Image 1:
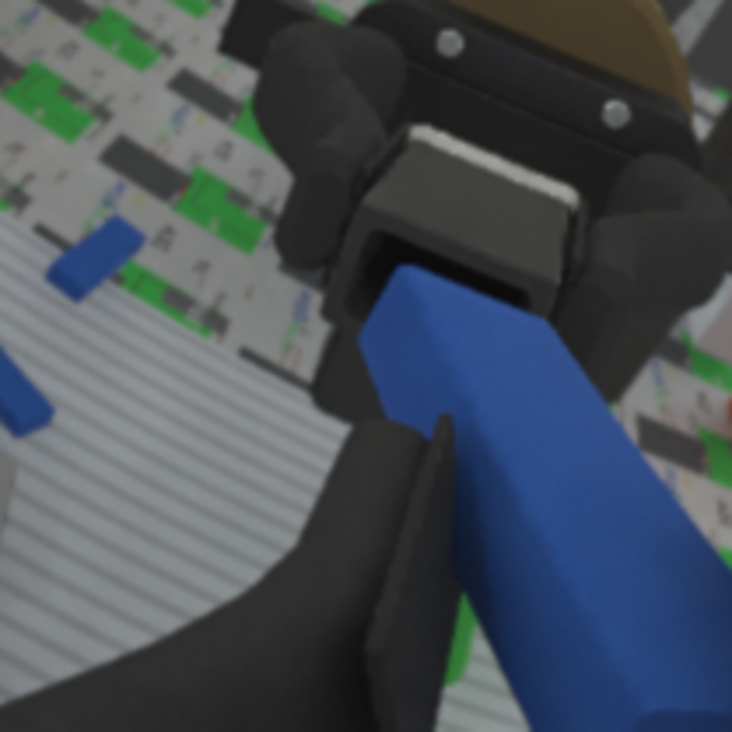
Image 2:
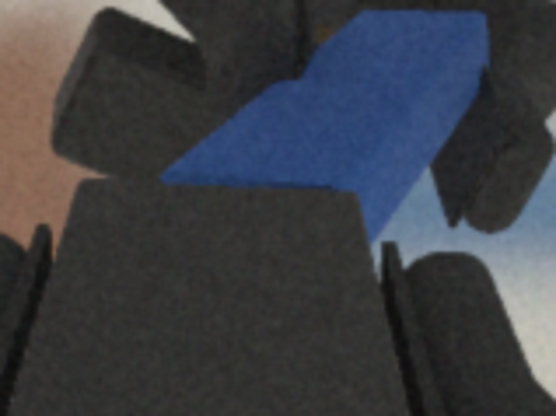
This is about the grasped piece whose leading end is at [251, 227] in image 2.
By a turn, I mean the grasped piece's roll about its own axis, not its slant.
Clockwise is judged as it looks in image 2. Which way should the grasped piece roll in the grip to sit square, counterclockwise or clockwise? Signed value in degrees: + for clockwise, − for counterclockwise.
33

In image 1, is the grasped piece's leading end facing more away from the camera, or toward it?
away

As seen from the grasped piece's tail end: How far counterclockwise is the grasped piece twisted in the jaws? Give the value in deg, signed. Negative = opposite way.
-33

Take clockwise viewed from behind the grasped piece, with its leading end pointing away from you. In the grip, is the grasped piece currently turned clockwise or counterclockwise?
clockwise

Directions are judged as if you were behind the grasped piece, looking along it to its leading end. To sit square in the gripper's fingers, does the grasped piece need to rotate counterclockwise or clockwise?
counterclockwise
